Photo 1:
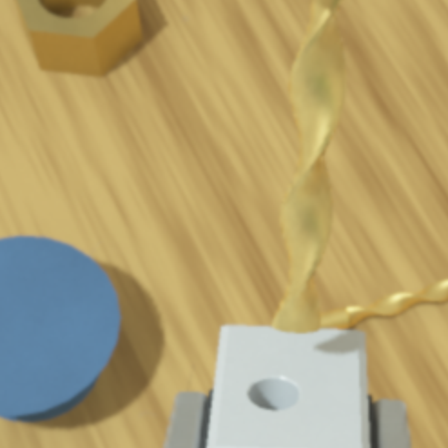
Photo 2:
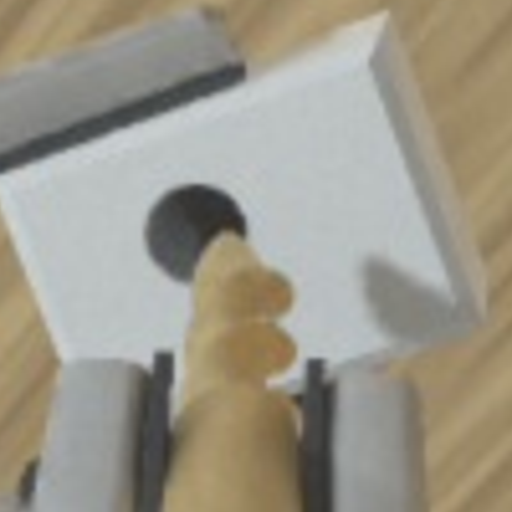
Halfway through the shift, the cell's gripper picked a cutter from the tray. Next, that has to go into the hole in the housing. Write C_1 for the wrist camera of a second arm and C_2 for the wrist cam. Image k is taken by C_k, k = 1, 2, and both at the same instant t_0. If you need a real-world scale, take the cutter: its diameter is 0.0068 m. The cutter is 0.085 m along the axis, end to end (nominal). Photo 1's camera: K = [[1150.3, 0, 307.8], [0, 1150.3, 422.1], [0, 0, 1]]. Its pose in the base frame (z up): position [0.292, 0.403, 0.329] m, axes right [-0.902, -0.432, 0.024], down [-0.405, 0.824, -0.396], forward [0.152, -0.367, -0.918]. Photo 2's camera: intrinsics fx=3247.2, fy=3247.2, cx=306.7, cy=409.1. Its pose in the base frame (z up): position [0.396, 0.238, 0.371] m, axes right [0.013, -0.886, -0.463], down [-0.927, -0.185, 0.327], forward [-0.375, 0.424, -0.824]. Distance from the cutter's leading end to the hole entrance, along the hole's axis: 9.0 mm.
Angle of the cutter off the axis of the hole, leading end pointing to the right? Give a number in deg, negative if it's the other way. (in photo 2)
-4
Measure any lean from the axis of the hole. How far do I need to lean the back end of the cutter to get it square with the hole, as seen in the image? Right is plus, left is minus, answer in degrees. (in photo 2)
-4°
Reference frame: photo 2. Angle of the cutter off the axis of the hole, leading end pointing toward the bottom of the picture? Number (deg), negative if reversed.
-1
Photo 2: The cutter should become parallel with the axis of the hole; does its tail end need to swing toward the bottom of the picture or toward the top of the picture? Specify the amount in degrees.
1 degree up
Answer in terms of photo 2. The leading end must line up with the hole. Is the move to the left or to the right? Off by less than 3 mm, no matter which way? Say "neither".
left
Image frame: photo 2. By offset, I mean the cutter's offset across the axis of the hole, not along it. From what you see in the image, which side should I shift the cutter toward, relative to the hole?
The left
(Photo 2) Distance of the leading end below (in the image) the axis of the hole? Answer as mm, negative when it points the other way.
1.4
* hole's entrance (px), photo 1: (274, 392)
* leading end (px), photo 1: (296, 327)
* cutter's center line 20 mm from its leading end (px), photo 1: (308, 192)
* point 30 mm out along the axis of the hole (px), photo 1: (279, 201)
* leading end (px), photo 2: (243, 278)
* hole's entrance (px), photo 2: (197, 235)
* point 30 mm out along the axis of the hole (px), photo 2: (151, 314)
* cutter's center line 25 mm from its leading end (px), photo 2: (239, 357)
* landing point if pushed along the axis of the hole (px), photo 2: (254, 256)
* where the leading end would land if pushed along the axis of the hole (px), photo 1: (294, 379)
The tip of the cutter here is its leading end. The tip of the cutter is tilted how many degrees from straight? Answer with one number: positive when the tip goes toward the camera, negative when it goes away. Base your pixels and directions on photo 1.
+3°
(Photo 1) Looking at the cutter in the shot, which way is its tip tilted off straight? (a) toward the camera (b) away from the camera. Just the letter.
a
